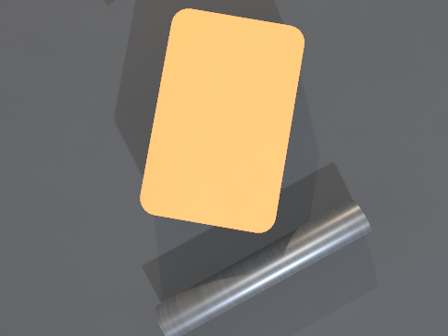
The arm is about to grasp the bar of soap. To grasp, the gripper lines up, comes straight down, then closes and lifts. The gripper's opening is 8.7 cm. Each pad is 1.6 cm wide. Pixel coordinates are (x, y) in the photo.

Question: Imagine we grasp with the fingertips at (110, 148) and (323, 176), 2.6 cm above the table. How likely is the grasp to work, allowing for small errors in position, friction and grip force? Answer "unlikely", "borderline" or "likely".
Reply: borderline
